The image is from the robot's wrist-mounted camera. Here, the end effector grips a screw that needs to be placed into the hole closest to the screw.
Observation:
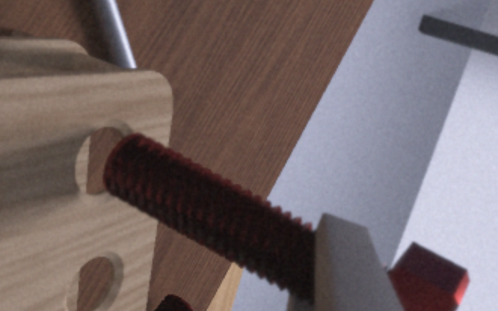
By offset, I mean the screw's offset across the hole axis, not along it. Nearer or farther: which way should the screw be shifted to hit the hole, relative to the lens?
Nearer
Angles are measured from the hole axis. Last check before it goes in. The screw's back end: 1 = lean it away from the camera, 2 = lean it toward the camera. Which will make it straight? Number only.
2
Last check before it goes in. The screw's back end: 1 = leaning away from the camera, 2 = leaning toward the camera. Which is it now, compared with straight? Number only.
1
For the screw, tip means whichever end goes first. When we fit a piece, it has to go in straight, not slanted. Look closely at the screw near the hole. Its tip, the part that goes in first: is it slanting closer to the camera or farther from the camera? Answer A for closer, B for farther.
A
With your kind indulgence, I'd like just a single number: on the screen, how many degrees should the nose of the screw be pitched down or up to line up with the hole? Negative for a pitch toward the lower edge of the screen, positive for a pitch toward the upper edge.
-5°
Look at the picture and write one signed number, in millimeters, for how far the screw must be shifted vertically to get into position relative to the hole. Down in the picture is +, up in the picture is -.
+1.7 mm
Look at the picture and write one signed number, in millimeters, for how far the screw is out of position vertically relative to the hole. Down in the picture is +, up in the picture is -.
-1.7 mm
